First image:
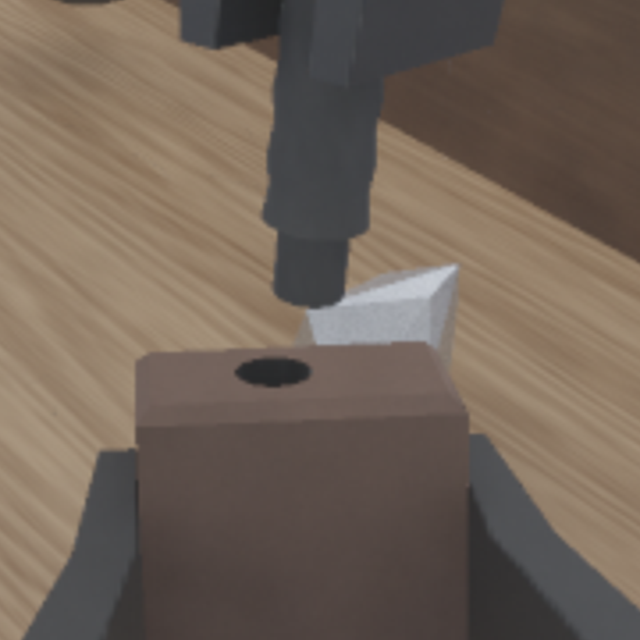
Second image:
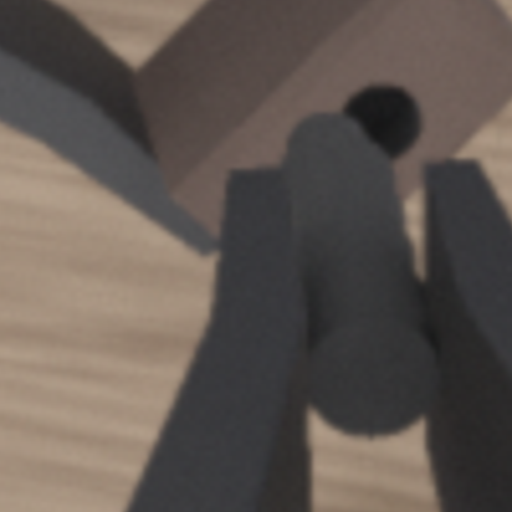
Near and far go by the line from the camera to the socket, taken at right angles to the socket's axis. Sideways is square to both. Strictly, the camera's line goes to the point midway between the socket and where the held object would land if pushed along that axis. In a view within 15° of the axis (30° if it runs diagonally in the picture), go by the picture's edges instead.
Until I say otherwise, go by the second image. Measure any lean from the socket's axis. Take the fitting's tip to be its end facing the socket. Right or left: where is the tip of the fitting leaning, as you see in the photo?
right

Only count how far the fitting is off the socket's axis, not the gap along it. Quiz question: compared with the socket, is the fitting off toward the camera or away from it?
Toward it

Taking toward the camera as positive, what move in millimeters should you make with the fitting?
-6.0 mm

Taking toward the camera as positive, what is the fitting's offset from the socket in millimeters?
6.0 mm

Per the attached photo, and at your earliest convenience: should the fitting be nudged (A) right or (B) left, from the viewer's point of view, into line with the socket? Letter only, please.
A

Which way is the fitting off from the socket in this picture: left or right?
left
